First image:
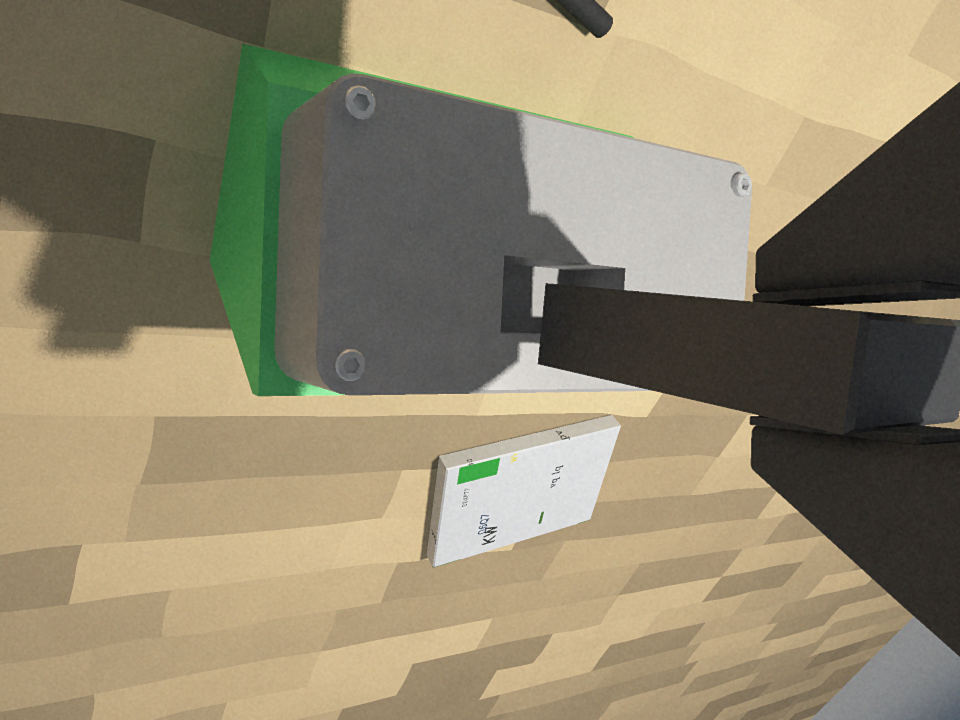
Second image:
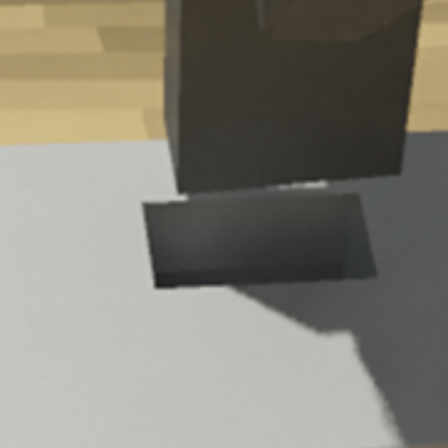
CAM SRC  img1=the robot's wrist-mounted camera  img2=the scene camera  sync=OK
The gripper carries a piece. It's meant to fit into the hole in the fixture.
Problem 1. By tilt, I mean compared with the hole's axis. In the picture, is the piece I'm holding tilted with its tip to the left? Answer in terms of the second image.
No
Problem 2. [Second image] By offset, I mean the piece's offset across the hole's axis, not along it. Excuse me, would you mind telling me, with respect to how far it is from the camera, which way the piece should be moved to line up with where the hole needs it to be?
Nearer the camera
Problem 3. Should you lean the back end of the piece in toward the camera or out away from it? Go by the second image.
toward
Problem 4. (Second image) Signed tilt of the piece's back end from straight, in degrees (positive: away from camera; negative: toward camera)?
+3°
